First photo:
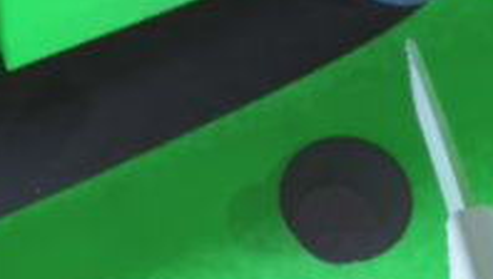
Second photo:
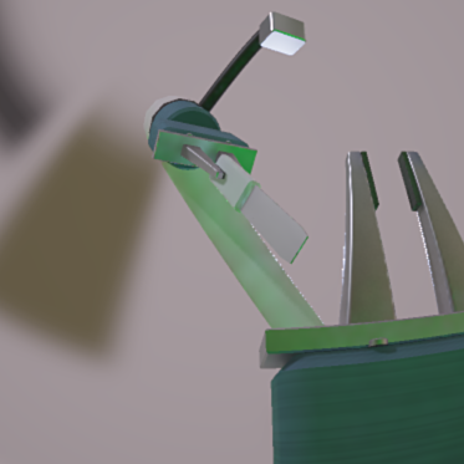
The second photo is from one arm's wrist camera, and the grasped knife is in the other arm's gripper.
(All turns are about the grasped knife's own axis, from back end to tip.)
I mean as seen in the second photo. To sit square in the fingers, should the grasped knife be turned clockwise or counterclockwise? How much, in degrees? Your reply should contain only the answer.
Counterclockwise, 15°
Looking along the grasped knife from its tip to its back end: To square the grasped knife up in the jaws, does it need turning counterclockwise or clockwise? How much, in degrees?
Counterclockwise, 15°
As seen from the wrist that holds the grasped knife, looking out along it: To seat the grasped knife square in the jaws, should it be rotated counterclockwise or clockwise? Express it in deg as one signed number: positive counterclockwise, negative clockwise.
-15
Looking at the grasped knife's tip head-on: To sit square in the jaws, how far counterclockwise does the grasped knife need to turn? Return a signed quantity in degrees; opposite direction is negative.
15
